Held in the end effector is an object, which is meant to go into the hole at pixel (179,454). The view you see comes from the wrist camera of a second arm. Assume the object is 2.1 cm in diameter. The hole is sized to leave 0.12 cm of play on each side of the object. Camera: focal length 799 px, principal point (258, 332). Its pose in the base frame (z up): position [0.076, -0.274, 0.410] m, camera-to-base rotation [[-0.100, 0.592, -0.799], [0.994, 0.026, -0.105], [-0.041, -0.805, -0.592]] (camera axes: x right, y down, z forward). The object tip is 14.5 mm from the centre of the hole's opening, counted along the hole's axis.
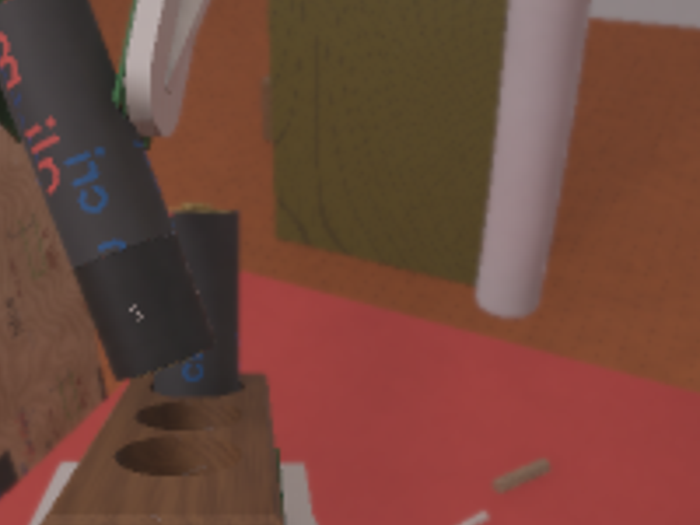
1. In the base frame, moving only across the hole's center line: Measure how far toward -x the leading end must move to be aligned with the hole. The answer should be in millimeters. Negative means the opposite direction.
-10.5
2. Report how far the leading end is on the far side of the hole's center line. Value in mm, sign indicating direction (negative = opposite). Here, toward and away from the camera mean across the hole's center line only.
12.5
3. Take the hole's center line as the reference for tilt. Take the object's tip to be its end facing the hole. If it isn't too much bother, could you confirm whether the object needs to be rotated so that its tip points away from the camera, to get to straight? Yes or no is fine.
Yes
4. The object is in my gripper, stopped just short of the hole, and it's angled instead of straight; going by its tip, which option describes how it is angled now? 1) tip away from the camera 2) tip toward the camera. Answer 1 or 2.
2
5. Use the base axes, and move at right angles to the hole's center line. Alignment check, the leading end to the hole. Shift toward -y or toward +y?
+y
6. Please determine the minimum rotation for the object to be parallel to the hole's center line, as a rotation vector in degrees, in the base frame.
[-19, 1, -9]
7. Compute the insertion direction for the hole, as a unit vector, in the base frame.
[0.45, 0.00, -0.89]
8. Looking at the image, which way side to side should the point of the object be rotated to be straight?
Left
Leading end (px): (167, 362)
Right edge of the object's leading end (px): (217, 343)
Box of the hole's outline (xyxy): [114, 435, 242, 476]
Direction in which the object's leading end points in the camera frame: [0.34, 0.93, 0.10]
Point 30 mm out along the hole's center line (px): (177, 290)
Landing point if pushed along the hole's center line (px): (167, 434)
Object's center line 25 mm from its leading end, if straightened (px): (165, 232)
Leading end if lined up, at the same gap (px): (178, 376)
